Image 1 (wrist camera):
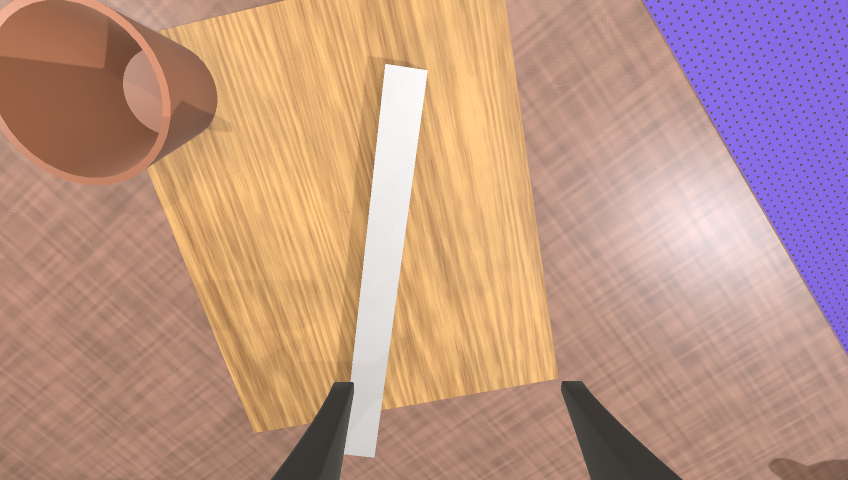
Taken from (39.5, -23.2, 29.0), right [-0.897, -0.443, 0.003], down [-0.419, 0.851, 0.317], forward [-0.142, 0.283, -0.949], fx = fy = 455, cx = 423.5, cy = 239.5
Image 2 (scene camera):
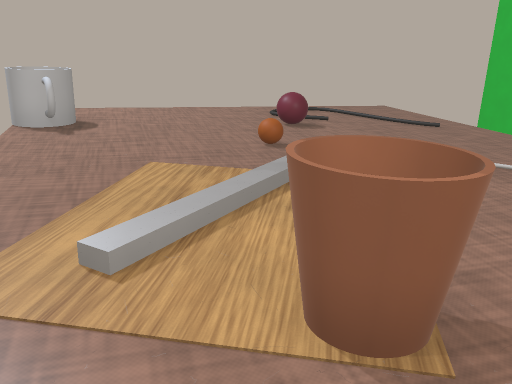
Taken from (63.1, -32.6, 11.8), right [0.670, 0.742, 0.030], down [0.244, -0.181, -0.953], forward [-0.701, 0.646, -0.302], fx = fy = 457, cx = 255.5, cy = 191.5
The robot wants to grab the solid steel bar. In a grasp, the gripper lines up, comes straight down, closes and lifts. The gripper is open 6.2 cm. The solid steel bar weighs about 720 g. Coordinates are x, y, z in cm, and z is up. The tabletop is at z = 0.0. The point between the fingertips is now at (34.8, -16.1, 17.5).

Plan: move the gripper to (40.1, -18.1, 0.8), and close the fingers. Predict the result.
It swings in the fingers, since they grip too far from its center of mass.

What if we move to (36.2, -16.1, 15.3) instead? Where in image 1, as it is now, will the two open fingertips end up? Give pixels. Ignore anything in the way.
(326, 331) and (508, 330)

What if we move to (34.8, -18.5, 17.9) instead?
(387, 329) and (611, 328)
